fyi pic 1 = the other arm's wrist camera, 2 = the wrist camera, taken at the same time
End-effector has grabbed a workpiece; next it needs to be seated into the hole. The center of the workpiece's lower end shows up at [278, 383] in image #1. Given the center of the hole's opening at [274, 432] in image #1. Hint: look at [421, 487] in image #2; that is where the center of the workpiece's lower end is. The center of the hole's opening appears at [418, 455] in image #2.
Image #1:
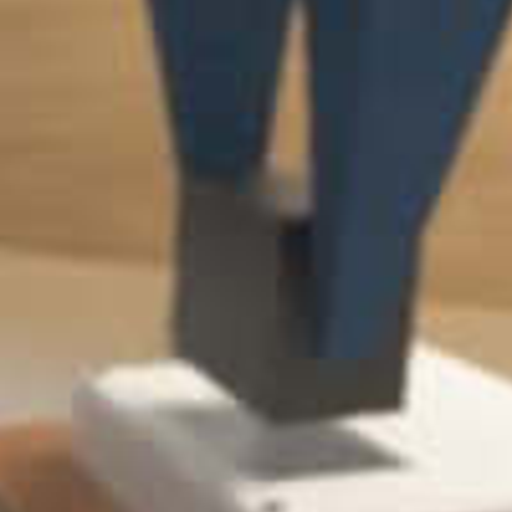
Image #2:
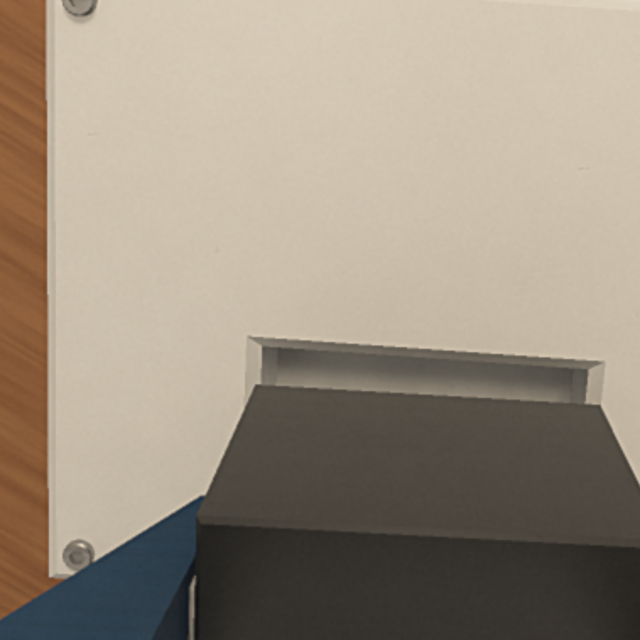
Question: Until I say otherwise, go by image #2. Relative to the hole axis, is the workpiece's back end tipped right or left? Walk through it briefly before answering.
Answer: Leading end at [421, 487]
30 mm back along its center line: [423, 606]
If it were straight, that would be at [414, 606]
The difference has a component of 9.4 px right
At about 9.09 px/mm, that's 9.4 / 9.09 = 1.0 mm
Its back end leans asin(1.0 / 30) = 2° that way, so its leading end points left
Answer: right
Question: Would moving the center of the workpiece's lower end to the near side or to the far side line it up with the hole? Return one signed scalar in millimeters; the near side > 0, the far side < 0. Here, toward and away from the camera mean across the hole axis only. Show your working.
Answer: Image #2: leading end at [421, 487], hole at [418, 455]
Image #1: leading end at [278, 383], hole at [274, 432]
Let g be the gap along the axis, d the offset away from image #2's camera, and s the offset to the right in image #2
s ≈ 0.8 mm
In image #2 it looks 4.3 mm out along the axis: 0.4 g + 0.92 d - 0.01 s = 4.3
In image #1 it looks 9.9 mm out along the axis: 0.95 g - 0.14 d - 0.28 s = 9.9
Solving: g = 10.7 mm, d = 0.0 mm
Answer: 0.0
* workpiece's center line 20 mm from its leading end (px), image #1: [285, 286]
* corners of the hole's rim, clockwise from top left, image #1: [162, 404], [284, 394], [405, 465], [261, 479]
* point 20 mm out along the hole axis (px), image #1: [279, 337]
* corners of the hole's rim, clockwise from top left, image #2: [259, 350], [590, 373], [571, 557], [252, 534]
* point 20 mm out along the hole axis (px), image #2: [413, 517]
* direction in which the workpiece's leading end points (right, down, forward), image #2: [-0.02, -0.19, 0.98]
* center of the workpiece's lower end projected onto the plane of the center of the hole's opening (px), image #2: [423, 456]
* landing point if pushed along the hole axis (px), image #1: [276, 433]
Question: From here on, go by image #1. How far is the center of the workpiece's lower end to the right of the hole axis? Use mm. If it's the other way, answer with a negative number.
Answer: 0.3
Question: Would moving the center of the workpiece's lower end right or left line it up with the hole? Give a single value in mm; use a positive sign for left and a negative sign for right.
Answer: 0.3
